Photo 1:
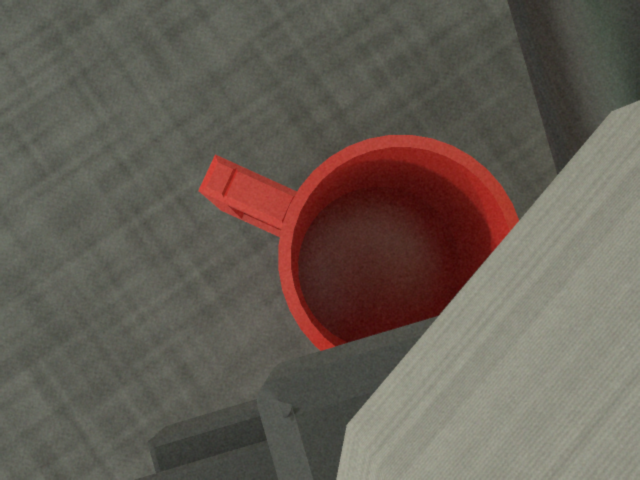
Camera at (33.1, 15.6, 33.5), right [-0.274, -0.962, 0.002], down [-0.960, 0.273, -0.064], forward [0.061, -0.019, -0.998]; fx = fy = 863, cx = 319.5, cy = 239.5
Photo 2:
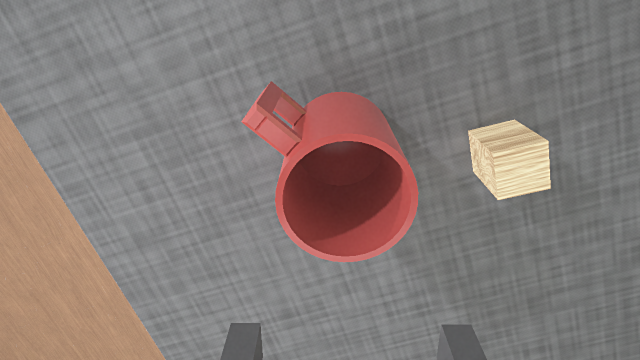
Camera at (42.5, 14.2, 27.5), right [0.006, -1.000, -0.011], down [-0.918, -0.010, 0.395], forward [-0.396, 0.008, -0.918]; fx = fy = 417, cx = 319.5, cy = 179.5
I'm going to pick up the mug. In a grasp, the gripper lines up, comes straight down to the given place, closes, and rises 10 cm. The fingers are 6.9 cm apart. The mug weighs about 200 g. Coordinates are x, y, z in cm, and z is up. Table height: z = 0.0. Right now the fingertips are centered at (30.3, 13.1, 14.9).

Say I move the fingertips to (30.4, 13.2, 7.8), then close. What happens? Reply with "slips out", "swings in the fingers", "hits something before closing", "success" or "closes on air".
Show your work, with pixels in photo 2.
Open fingertips: (277, 239) and (403, 240)
Their height above the table: 7.8 cm
Way in: clear.
The fingers overlap it by 1.6 cm from their tips.
They meet a corner or a slope.
That's too steep for friction to hold.
Answer: slips out

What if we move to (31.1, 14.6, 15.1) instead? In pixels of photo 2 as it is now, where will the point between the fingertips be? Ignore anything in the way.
(310, 325)
